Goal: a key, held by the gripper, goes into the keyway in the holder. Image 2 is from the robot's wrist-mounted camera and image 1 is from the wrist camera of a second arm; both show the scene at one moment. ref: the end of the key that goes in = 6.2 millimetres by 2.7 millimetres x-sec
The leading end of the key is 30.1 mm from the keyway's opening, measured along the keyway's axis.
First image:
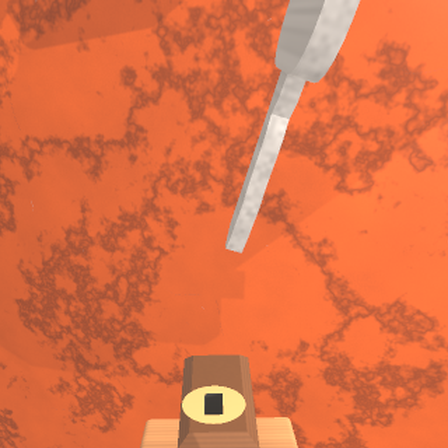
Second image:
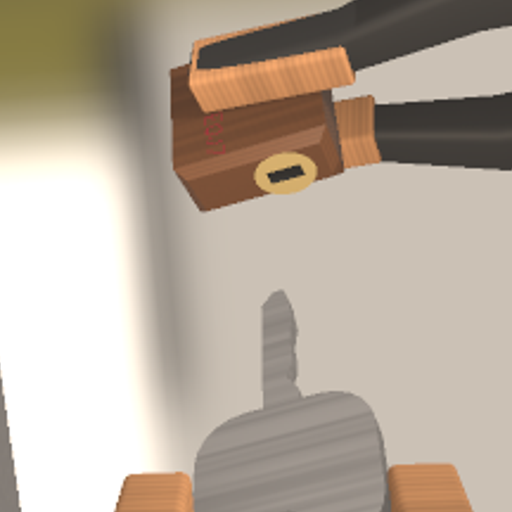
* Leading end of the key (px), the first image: [233, 248]
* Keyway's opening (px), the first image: [213, 404]
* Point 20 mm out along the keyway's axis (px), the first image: [211, 310]
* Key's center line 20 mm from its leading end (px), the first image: [275, 127]
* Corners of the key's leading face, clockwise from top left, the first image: [225, 244], [240, 248], [241, 253], [225, 248]
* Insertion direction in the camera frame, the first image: [0.04, 0.88, 0.48]
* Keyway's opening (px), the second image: [285, 174]
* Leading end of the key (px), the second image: [280, 296]
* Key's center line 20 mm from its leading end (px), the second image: [283, 376]
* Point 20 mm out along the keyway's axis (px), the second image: [295, 257]
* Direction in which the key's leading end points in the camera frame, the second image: [0.00, -0.64, 0.77]
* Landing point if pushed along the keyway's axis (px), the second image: [267, 164]
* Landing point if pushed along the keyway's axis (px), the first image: [234, 396]

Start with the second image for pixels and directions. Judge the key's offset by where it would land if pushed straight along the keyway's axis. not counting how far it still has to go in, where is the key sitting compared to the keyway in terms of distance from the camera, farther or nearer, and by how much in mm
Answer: nearer, 3.3 mm

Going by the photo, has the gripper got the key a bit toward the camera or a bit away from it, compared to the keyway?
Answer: A bit toward the camera, 3.3 mm.

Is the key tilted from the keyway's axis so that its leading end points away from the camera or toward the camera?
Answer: Away

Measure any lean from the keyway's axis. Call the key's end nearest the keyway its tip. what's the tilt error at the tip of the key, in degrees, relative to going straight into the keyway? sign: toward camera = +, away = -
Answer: -18°

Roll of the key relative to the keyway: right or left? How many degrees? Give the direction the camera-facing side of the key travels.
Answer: Left, 2 degrees

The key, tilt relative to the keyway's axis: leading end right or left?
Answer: Right

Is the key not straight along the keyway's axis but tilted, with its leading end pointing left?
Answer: No

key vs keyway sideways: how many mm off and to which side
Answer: 3.4 mm, left

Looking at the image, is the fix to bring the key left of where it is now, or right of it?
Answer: The fix is to bring it right.
